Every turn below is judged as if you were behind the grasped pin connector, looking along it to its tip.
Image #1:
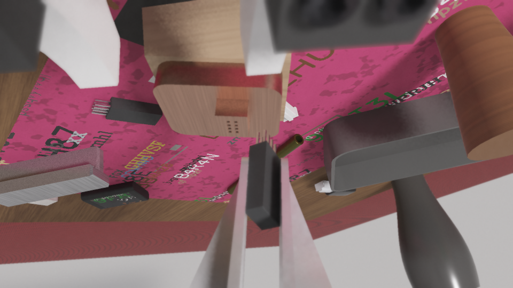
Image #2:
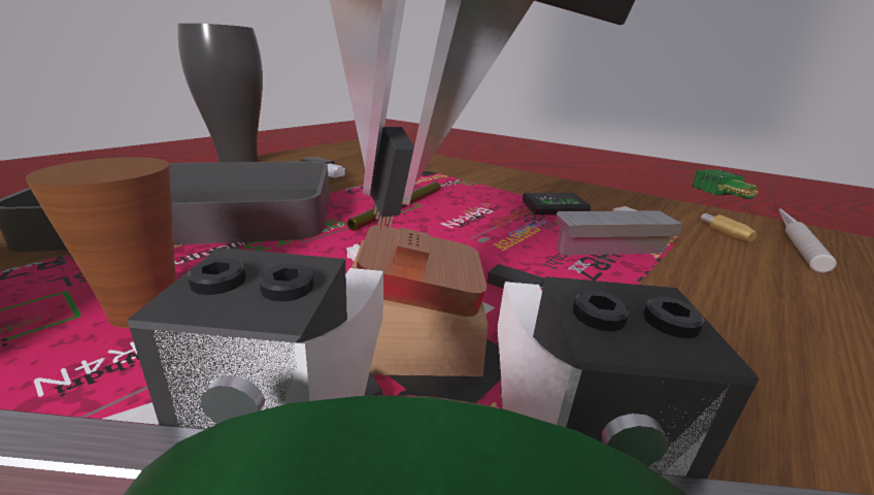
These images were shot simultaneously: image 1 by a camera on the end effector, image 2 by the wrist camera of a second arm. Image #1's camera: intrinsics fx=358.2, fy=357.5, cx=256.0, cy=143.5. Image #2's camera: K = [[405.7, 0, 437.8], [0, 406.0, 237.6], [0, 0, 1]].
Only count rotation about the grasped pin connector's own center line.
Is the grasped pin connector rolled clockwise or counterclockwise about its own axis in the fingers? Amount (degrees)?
counterclockwise, 27.8°

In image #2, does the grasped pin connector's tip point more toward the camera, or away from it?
away
